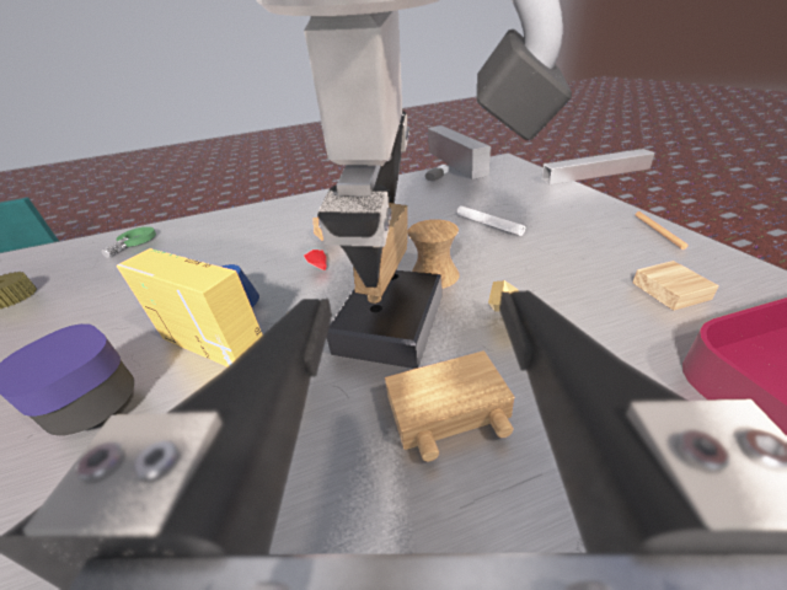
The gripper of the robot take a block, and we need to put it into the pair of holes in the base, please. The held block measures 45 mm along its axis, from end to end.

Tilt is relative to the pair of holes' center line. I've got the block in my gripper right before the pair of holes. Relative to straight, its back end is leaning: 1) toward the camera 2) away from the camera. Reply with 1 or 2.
1
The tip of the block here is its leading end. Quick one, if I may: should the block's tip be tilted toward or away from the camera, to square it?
Toward
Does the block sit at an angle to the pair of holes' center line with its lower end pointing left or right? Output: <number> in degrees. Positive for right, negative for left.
-5
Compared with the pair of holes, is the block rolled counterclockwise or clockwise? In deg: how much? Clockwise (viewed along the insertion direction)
0°
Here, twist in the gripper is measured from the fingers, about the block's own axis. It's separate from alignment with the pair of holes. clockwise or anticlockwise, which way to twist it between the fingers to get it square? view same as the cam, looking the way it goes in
anticlockwise
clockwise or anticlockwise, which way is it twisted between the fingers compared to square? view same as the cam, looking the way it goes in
clockwise
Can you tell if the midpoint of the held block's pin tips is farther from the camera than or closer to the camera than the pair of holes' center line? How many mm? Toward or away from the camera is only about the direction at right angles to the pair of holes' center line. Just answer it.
closer, 0.1 mm
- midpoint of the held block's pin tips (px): (383,282)
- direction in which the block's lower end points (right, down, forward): [0.00, 0.80, 0.60]
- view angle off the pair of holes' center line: 54°
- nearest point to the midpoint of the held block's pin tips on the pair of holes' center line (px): (383,282)
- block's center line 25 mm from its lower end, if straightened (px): (379,250)
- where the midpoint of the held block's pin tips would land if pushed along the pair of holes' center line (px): (385,291)
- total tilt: 5°
